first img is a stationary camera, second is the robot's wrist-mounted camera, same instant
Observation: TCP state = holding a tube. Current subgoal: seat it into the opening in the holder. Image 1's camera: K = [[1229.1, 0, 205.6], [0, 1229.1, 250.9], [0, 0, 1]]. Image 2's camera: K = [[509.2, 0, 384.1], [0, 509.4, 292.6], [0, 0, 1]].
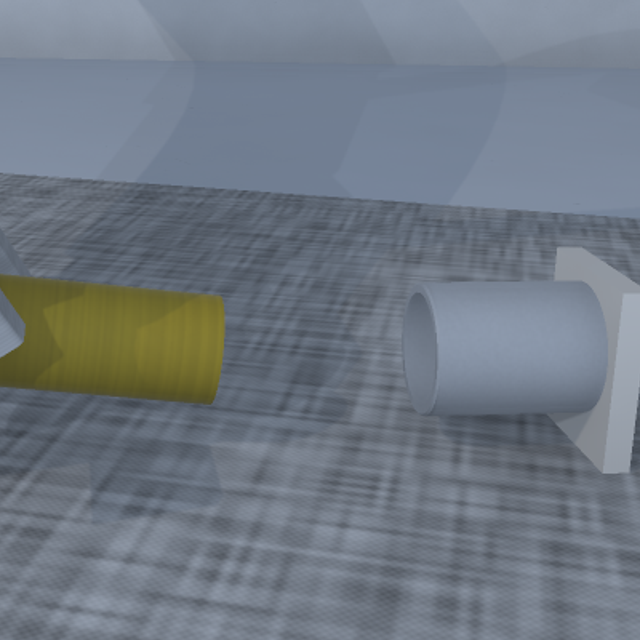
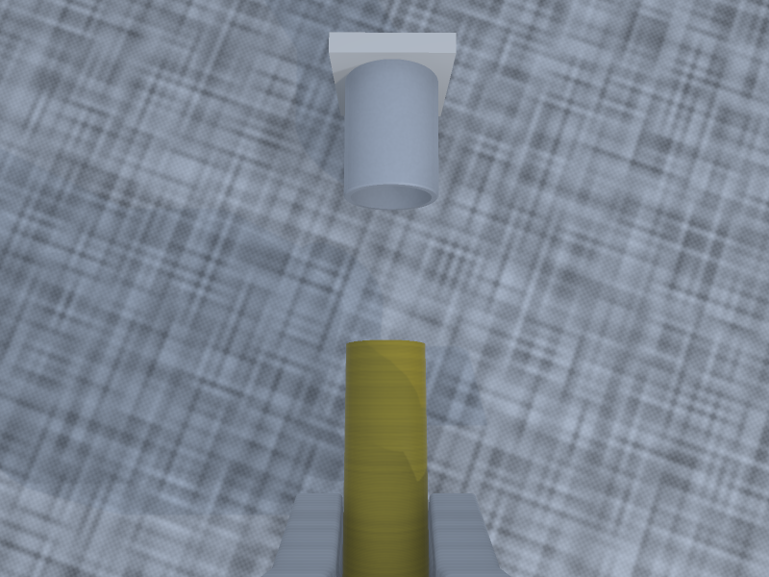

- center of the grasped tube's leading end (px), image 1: (214, 349)
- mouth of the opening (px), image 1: (418, 349)
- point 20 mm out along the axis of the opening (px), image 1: (305, 351)
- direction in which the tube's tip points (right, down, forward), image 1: [0.98, 0.10, 0.14]
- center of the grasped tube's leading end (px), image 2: (385, 344)
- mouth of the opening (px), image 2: (391, 198)
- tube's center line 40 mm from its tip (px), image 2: (385, 526)
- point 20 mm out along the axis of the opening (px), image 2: (390, 279)
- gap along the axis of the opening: 35.5 mm
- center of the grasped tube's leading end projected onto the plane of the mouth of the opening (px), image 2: (386, 198)
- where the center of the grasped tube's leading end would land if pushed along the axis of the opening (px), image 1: (417, 346)

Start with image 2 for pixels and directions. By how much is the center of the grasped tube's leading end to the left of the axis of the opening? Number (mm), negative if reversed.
1.2

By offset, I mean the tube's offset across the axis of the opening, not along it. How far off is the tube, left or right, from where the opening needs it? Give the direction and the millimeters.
1.2 mm left

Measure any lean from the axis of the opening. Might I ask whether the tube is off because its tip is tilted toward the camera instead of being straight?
No

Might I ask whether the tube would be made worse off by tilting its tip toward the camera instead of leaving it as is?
No

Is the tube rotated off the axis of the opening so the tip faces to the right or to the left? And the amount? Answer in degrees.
0°

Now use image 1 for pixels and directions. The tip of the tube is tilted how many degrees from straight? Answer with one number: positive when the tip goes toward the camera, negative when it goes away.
-3°

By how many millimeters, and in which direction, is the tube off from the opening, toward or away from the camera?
1.1 mm away from the camera

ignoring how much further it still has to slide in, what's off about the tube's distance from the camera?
it's too far
